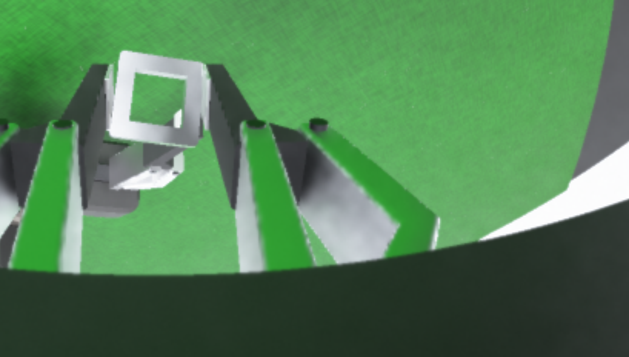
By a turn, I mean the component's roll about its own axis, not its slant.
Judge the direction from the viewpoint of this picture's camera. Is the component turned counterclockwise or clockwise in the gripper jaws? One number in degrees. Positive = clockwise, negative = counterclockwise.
6

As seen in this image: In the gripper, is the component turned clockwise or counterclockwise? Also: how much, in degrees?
6° clockwise

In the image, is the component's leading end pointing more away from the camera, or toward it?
away

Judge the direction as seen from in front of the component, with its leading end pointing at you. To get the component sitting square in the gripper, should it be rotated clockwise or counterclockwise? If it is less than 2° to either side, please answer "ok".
clockwise
